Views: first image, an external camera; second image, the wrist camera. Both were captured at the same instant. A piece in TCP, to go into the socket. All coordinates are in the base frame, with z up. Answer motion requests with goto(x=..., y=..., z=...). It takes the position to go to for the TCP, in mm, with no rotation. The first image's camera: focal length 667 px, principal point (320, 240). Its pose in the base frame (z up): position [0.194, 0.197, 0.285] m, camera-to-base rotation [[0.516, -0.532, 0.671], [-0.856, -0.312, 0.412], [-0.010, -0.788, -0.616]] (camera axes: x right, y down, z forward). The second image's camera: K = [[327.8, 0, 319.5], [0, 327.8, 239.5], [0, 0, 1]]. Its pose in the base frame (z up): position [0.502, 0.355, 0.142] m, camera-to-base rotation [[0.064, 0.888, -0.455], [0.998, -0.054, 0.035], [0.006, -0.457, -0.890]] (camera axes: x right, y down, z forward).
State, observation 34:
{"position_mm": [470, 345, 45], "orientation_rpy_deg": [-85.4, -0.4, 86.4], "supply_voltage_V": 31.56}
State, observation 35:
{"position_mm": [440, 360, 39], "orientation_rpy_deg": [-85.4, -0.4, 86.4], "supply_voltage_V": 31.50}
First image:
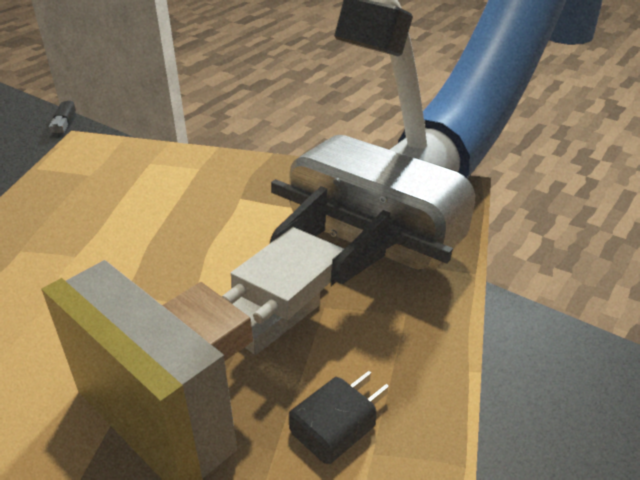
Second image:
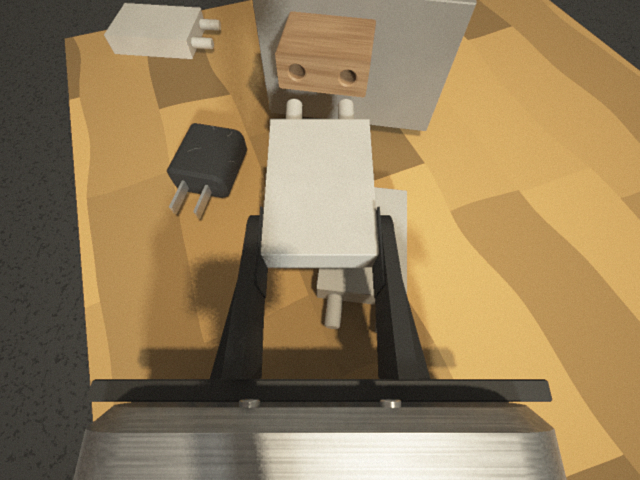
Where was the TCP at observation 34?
[470, 345, 45]

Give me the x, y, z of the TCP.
[440, 360, 39]

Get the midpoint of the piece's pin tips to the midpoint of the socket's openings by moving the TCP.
goto(x=431, y=361, z=46)
